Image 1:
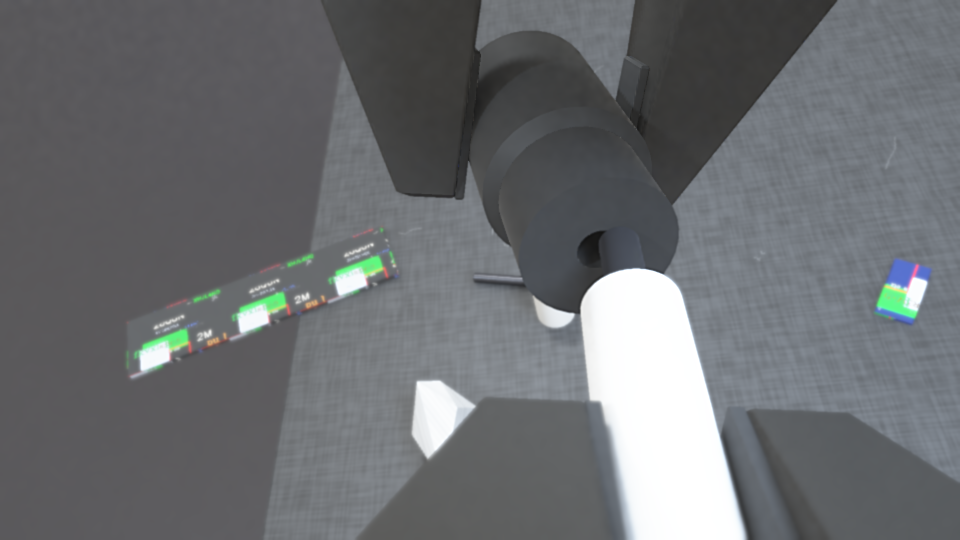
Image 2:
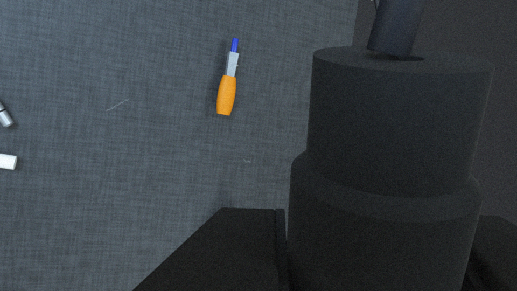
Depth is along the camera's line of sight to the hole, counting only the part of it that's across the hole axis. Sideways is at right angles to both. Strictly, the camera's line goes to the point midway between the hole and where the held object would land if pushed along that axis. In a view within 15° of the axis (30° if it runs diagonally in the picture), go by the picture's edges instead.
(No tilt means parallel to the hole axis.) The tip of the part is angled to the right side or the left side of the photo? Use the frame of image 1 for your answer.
It is angled to the right side.

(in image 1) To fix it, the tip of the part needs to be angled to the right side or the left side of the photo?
It needs to be angled to the left side.

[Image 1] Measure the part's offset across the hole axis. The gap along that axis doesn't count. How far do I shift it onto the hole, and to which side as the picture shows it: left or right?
2.0 mm to the left

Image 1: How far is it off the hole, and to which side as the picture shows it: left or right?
2.0 mm to the right

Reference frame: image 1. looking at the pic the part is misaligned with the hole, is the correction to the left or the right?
to the left
